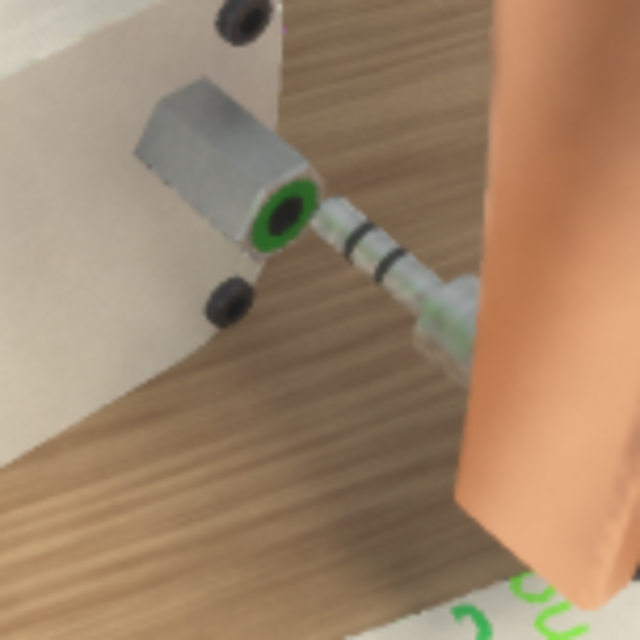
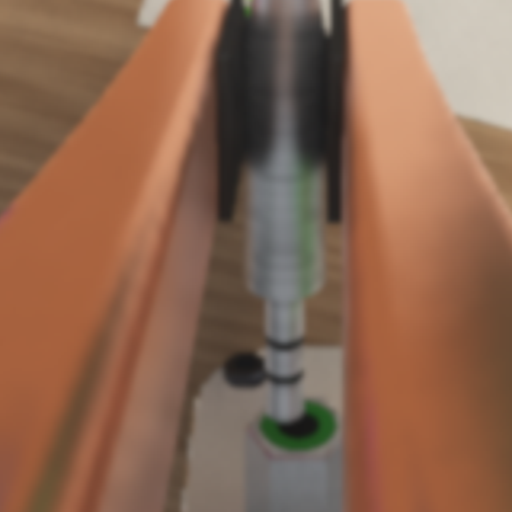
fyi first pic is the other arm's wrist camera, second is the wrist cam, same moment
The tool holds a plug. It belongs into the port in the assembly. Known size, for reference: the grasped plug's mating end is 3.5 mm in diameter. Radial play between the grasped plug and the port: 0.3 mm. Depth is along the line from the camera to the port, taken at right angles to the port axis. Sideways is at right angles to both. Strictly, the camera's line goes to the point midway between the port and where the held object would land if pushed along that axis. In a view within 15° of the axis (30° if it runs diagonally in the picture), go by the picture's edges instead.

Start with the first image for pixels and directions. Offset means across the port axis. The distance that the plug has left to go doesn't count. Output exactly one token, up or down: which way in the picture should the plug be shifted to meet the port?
down

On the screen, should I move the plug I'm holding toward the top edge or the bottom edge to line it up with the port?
bottom

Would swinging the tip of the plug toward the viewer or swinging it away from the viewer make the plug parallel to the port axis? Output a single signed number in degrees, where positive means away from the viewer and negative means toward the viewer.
1
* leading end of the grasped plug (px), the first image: (323, 209)
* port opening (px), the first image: (284, 215)
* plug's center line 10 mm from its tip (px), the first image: (409, 282)
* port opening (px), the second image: (298, 425)
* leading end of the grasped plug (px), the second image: (284, 413)
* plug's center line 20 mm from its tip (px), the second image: (285, 216)
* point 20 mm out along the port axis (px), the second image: (299, 236)
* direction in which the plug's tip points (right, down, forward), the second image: [-0.01, 0.96, 0.29]
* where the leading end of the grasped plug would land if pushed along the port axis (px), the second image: (284, 440)
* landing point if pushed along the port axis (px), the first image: (298, 189)

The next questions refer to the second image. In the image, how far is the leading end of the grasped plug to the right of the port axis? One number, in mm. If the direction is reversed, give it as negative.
-1.3

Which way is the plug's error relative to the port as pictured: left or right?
Left

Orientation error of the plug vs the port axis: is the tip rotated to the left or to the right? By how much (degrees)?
0°

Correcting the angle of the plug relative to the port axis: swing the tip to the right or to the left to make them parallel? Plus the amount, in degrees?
0°
